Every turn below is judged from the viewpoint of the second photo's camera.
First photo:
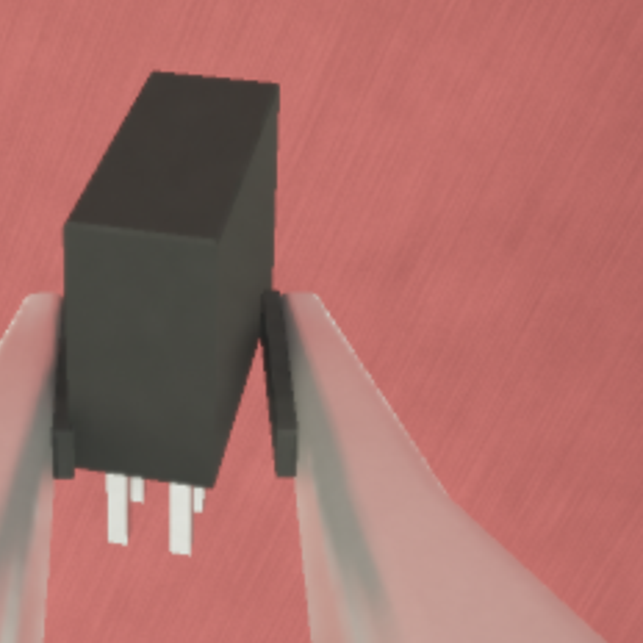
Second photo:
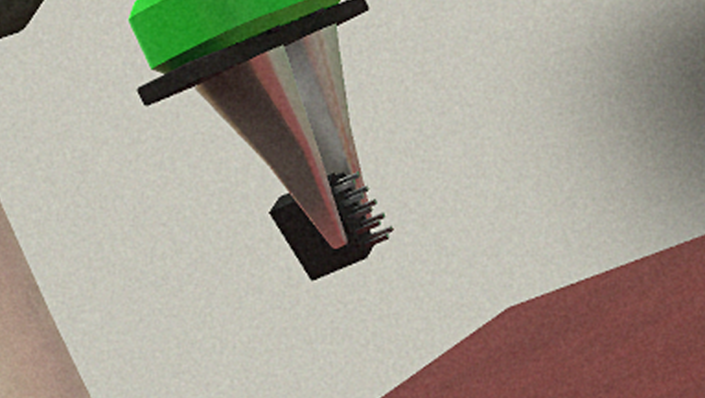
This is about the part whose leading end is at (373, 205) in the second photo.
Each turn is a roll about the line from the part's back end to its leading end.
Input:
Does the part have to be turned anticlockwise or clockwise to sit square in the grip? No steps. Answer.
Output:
clockwise
